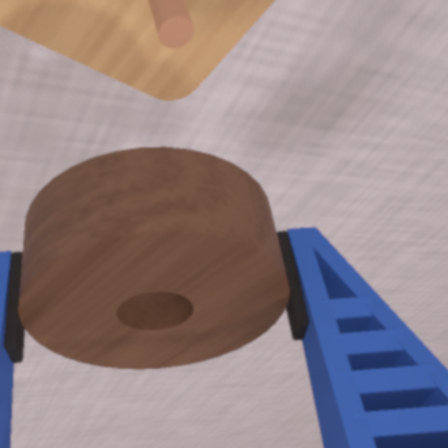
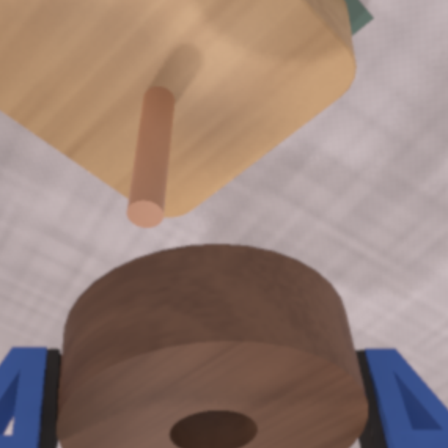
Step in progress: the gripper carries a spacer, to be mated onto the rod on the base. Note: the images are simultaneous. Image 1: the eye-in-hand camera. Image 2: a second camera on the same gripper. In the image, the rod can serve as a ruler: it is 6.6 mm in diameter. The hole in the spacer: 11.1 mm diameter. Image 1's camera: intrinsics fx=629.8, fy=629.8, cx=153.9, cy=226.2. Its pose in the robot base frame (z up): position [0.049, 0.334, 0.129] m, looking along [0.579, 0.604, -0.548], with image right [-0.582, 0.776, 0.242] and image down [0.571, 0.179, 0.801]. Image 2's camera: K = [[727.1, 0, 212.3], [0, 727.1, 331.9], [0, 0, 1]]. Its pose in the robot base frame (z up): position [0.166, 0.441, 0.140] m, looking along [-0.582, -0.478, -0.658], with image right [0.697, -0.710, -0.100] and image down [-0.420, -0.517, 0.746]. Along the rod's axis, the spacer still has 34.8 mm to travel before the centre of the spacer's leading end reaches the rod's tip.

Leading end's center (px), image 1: (148, 231)
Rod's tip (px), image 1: (176, 32)
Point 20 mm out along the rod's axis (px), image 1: (199, 107)
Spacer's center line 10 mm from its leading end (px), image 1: (153, 285)
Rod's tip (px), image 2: (145, 214)
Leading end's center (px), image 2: (206, 340)
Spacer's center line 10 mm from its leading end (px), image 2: (211, 402)
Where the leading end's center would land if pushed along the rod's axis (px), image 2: (213, 173)
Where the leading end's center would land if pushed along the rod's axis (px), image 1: (120, 88)
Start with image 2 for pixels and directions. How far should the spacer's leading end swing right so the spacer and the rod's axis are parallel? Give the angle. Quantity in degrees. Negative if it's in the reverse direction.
6
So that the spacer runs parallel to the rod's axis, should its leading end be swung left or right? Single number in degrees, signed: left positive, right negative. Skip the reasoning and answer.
-6
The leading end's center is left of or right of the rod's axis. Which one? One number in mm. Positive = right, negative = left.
11.0
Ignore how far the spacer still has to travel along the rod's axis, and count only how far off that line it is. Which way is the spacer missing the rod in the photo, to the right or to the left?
It's missing it to the right.
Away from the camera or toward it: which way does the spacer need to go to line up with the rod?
away
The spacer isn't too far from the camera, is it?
No, it isn't.
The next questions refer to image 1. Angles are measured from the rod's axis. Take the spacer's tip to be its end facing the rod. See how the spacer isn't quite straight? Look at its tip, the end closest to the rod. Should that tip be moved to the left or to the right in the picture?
Left
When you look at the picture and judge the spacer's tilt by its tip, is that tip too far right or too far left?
The tip is too far right.
